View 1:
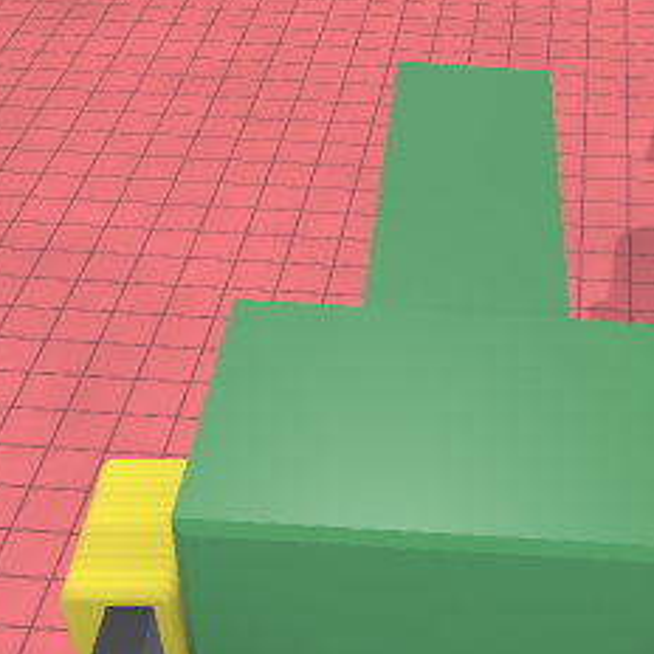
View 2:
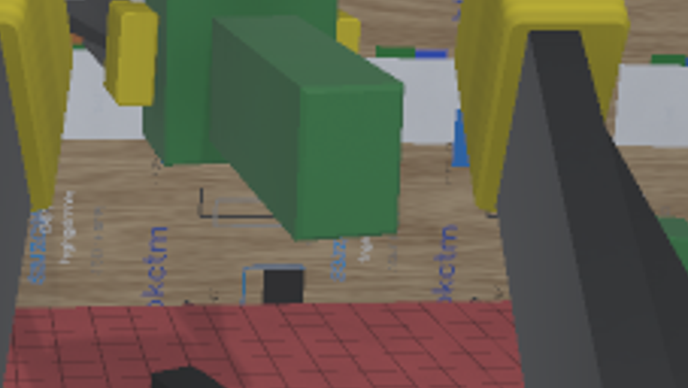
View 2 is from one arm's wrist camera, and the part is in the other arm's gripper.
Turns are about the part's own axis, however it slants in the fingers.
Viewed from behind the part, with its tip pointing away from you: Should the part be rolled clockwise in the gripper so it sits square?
No
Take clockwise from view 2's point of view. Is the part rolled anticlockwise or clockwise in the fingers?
Anticlockwise
